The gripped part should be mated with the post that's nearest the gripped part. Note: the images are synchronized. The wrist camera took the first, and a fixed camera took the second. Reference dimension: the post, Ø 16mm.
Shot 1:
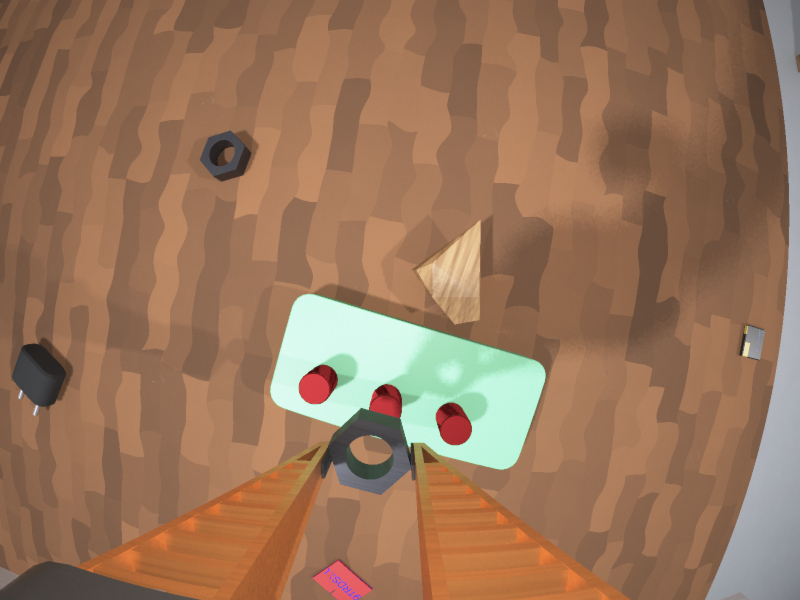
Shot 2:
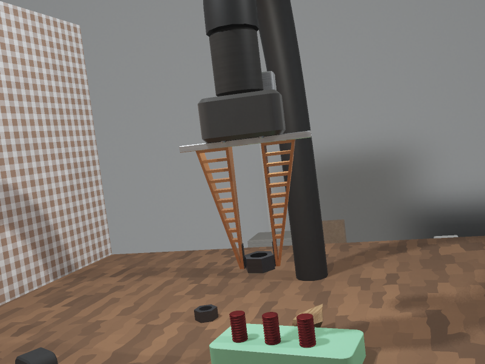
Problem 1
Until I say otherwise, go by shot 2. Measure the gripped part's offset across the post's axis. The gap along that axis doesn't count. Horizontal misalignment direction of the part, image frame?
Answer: left
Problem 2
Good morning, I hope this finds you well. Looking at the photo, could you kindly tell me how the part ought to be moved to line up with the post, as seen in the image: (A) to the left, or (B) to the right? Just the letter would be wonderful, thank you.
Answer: B
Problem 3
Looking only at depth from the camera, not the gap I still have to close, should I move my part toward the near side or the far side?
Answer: Toward the far side.
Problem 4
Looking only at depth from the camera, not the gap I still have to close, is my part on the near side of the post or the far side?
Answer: It's on the near side.
